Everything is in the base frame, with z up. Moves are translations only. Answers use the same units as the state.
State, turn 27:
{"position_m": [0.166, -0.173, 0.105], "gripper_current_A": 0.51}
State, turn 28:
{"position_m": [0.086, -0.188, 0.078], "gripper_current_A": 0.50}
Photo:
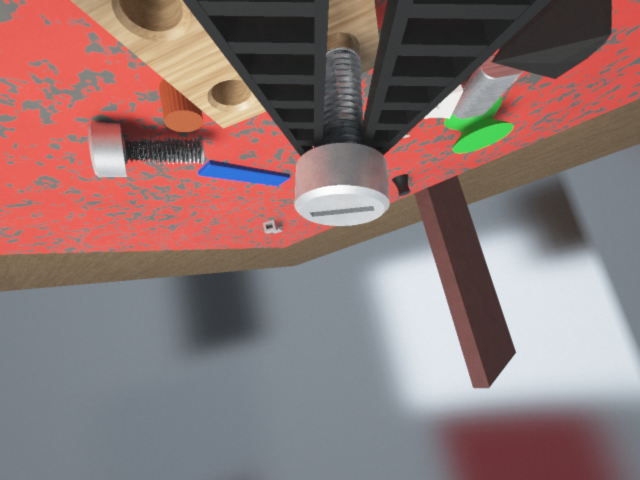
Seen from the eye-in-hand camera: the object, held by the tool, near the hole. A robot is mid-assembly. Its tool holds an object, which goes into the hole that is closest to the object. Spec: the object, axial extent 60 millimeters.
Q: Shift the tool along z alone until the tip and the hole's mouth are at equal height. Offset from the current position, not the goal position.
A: [0.000, 0.000, -0.009]
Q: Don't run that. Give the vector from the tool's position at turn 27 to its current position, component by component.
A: [-0.080, -0.015, -0.027]
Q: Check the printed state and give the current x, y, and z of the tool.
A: [0.086, -0.188, 0.078]
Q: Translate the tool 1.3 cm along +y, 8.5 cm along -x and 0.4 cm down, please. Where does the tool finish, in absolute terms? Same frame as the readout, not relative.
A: [0.001, -0.175, 0.074]
